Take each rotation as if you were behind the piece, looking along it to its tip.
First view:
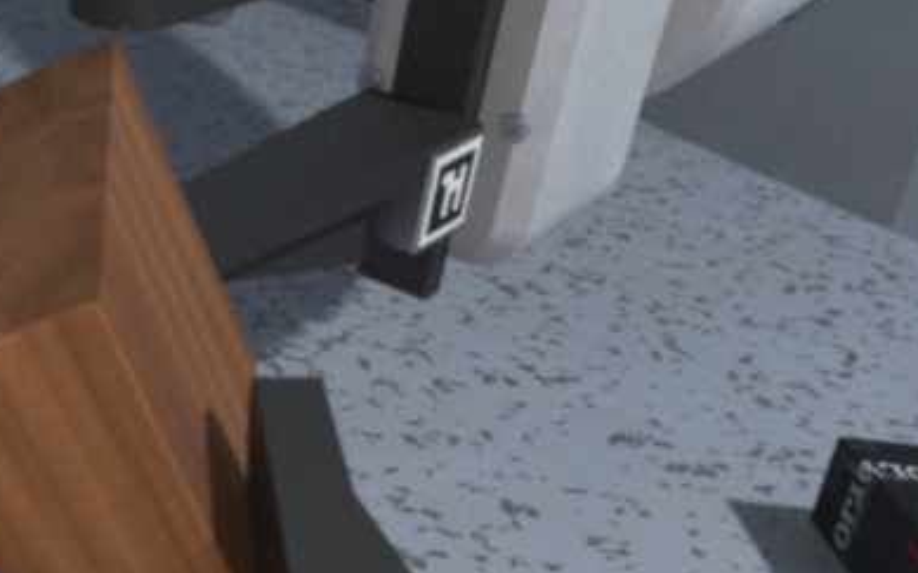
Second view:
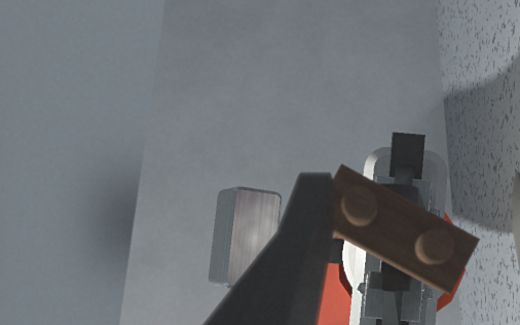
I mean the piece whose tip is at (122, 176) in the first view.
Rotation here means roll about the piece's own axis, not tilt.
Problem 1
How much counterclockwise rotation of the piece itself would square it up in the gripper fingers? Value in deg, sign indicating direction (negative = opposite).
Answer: -23

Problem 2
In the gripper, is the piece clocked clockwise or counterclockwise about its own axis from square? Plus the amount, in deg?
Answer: counterclockwise, 23°
